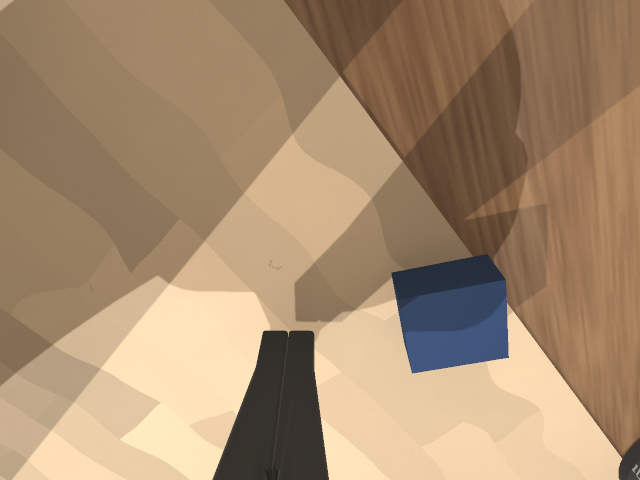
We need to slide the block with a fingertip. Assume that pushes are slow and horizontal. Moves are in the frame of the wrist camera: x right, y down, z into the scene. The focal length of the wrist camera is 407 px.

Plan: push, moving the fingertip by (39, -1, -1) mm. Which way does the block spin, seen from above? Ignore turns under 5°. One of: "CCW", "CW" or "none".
CCW

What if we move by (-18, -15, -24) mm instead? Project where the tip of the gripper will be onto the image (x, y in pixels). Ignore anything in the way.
(208, 315)
